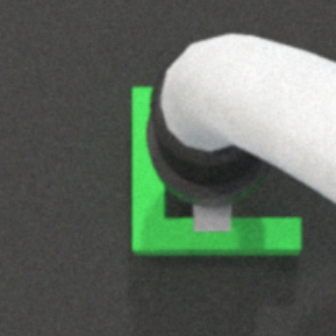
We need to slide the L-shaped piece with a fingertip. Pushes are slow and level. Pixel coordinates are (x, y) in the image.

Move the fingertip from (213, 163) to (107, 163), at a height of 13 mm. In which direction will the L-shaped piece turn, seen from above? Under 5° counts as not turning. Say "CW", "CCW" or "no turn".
CCW
